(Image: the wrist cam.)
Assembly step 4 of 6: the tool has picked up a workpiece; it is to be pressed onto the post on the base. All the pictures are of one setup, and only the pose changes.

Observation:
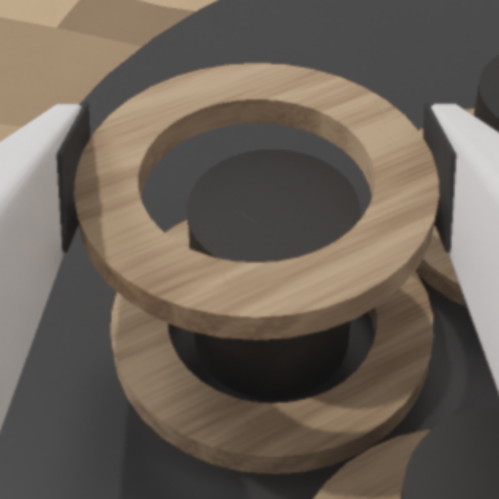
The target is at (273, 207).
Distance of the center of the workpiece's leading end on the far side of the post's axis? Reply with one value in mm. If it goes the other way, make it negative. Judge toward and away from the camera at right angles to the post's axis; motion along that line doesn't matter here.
+1
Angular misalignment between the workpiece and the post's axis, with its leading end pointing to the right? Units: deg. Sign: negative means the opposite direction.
0
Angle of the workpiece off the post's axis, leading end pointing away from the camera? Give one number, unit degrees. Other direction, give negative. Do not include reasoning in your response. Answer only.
0
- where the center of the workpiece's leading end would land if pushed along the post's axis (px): (256, 204)
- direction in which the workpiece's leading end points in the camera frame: [0.00, 0.75, 0.67]

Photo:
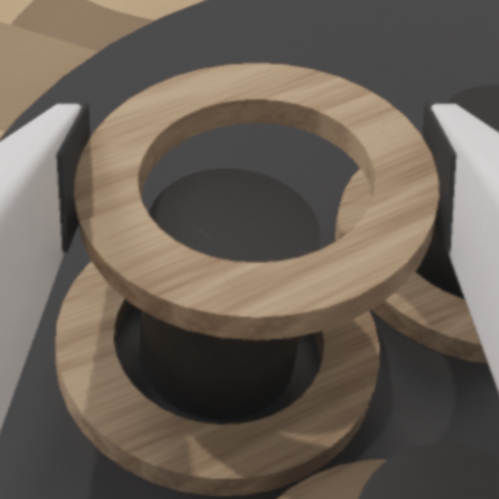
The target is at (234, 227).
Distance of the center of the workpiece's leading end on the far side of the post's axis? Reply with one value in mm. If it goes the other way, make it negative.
+3
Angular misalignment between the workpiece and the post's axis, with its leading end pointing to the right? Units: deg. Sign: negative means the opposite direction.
+6
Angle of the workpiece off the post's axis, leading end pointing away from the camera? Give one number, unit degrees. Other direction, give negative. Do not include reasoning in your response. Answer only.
+1
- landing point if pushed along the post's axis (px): (254, 213)
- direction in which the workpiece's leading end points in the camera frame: [0.00, 0.75, 0.67]

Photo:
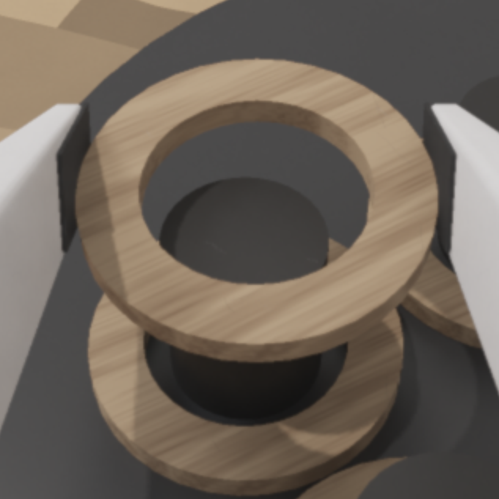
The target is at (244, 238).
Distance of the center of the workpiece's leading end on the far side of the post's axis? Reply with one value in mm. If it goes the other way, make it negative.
+1
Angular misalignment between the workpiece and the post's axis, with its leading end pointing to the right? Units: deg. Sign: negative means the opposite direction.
0
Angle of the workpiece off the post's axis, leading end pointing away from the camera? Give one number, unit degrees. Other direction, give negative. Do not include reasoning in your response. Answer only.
+5
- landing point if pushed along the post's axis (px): (256, 230)
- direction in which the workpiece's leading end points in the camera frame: [0.01, 0.66, 0.75]

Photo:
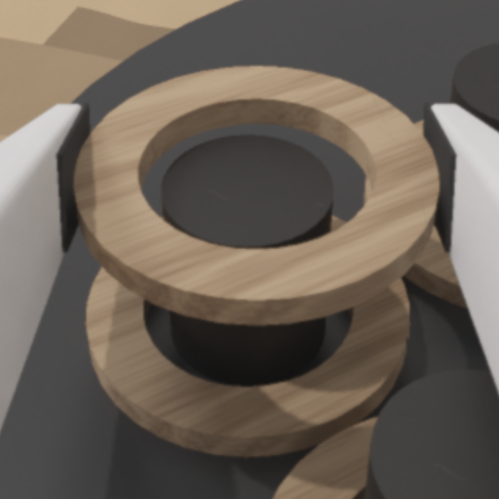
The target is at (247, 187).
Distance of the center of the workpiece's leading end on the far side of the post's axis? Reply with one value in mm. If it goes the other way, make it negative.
-2
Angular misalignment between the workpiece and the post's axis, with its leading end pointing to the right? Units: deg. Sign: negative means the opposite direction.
0
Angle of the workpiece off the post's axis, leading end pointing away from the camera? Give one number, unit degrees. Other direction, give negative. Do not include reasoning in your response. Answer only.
0
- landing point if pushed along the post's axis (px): (256, 194)
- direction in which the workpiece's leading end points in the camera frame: [0.00, 0.79, 0.61]

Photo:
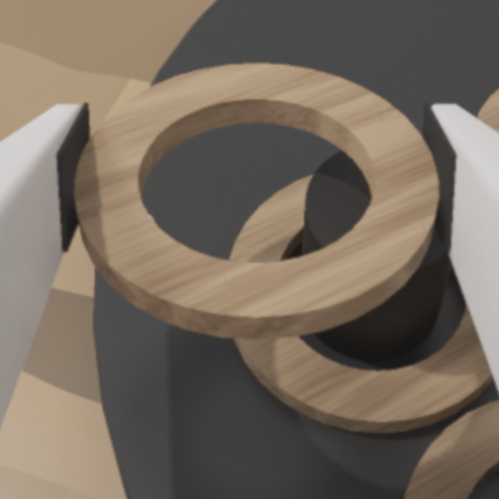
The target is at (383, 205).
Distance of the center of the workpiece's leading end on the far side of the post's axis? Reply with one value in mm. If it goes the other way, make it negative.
-9
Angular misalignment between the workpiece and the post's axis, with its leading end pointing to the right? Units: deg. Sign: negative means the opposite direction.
+1
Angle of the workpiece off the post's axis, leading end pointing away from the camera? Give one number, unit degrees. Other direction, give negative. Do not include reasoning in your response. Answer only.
-10
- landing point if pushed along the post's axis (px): (256, 246)
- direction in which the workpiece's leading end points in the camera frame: [0.00, 0.75, 0.67]

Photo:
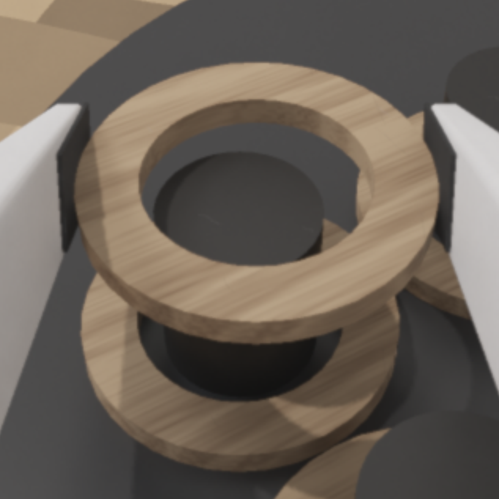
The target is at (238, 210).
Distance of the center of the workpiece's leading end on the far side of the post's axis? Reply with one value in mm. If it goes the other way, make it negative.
0
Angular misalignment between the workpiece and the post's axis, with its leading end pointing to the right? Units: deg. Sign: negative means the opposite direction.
0
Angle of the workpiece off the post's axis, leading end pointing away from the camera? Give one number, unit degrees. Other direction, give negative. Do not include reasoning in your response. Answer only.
0
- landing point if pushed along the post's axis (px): (256, 212)
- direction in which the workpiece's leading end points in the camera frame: [0.00, 0.73, 0.68]

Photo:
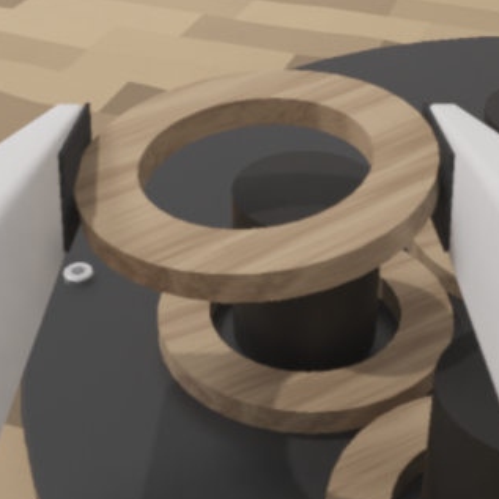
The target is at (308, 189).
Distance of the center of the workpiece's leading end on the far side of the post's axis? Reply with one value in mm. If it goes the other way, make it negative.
-17
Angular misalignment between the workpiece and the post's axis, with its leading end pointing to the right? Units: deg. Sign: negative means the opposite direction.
+5
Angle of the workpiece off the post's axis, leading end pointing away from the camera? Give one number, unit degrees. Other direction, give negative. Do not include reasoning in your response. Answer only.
+3
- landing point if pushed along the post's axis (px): (258, 253)
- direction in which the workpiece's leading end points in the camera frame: [0.09, 0.84, 0.53]

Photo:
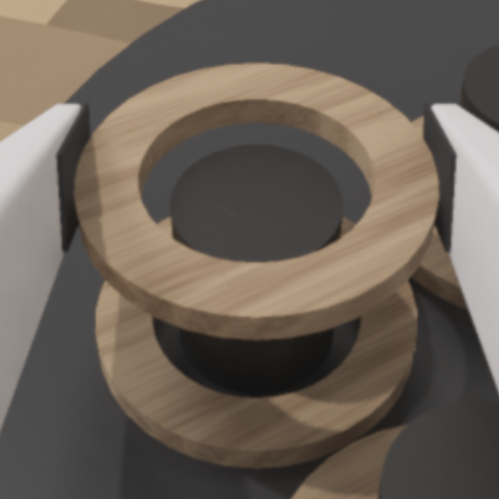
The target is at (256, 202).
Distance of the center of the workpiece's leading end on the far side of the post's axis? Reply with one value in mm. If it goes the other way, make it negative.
0
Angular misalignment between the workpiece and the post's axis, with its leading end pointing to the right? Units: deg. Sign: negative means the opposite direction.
0
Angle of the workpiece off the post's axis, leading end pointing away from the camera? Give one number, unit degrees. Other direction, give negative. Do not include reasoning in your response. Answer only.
0
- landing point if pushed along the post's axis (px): (256, 202)
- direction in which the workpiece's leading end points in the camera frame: [0.00, 0.75, 0.67]
